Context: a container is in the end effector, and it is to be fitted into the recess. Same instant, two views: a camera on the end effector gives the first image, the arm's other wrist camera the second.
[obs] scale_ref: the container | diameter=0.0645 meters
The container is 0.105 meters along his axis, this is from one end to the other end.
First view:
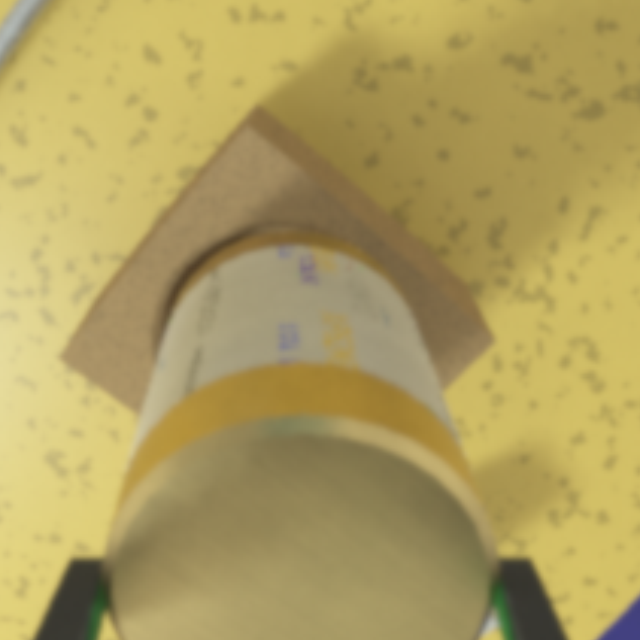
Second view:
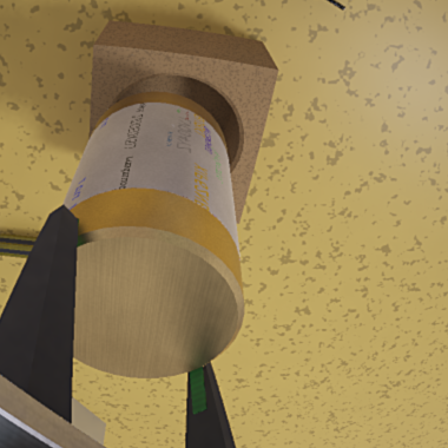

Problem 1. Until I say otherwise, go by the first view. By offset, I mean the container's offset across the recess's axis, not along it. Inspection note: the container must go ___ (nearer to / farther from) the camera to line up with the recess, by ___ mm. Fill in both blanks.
Farther from, 5.5 mm
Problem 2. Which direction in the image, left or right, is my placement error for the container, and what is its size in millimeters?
Right, 3.5 mm
